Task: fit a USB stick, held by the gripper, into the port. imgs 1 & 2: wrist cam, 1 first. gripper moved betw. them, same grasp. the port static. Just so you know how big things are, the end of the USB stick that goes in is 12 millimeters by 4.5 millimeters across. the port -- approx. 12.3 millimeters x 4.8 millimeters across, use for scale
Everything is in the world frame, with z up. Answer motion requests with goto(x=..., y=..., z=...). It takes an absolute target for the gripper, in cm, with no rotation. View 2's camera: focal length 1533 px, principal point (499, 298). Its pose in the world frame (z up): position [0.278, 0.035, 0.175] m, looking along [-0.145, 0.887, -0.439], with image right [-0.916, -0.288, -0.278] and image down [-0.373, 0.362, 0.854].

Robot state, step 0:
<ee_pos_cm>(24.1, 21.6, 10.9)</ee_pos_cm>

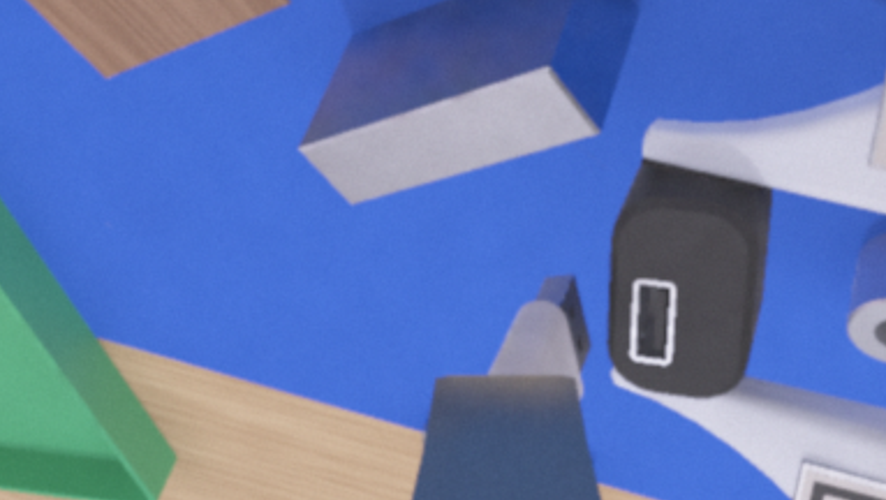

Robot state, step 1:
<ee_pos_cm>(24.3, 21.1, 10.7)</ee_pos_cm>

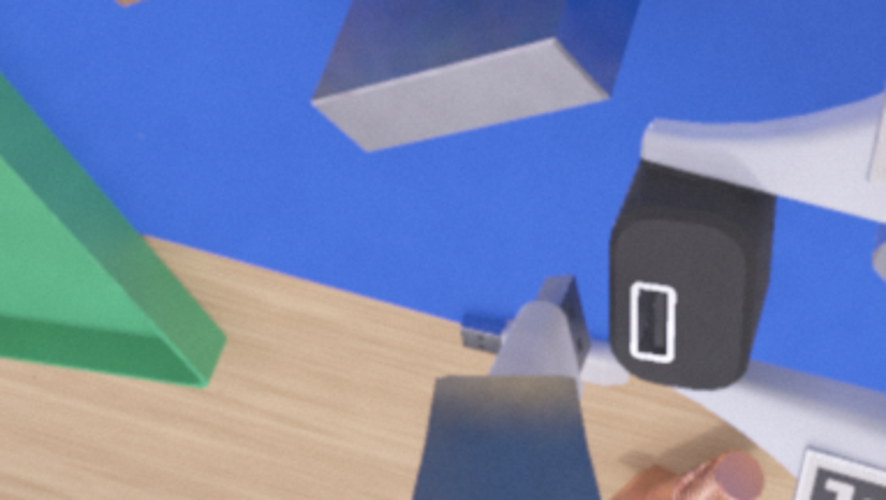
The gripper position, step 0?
(24.1, 21.6, 10.9)
